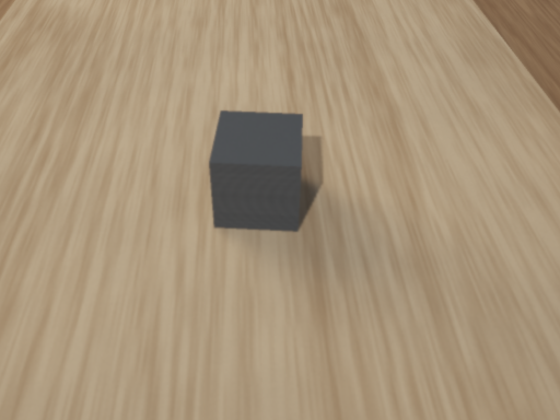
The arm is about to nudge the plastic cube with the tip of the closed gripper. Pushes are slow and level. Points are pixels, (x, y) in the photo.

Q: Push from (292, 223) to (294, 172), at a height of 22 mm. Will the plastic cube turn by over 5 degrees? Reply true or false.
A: true
